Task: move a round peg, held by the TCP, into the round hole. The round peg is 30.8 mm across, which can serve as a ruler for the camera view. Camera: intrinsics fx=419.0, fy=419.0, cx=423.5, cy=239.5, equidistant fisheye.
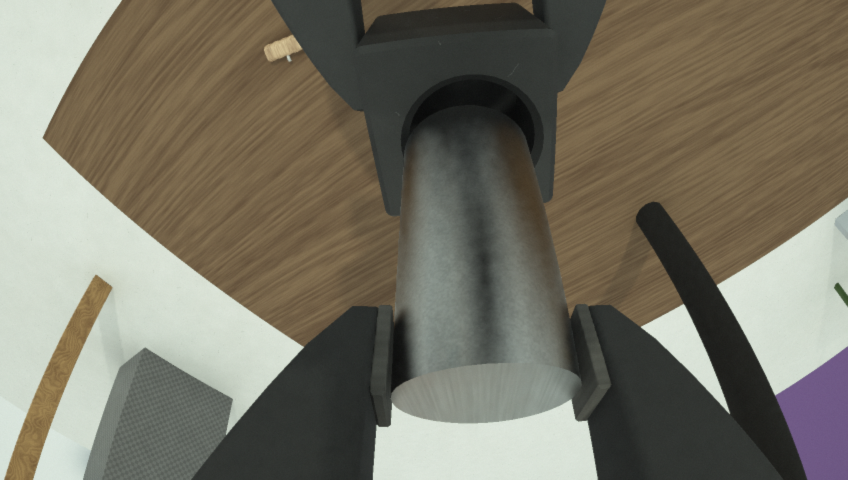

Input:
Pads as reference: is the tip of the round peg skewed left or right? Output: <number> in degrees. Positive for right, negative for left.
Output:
-0.4

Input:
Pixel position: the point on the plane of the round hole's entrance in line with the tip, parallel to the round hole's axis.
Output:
(465,148)

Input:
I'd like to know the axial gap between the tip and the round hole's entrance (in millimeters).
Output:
5 mm

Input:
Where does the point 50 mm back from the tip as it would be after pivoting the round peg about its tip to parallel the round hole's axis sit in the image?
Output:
(487,318)

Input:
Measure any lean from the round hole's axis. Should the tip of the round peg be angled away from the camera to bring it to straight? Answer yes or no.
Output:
yes

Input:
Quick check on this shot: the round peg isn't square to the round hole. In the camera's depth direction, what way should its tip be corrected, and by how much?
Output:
Away from the camera, 9.9°

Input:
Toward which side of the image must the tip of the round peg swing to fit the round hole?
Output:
Left

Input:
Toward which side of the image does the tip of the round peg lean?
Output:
Right

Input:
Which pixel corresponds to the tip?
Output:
(466,157)

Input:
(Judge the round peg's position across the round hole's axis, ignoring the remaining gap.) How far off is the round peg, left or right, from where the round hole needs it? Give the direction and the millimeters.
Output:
2 mm left

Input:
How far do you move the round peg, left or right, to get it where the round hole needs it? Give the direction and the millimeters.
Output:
2 mm right

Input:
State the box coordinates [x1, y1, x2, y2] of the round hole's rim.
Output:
[408, 82, 535, 195]

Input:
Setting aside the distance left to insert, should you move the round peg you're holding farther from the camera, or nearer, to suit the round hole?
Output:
Nearer

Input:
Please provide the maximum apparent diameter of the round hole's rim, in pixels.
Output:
128 px

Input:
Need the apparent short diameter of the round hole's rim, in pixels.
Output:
112 px
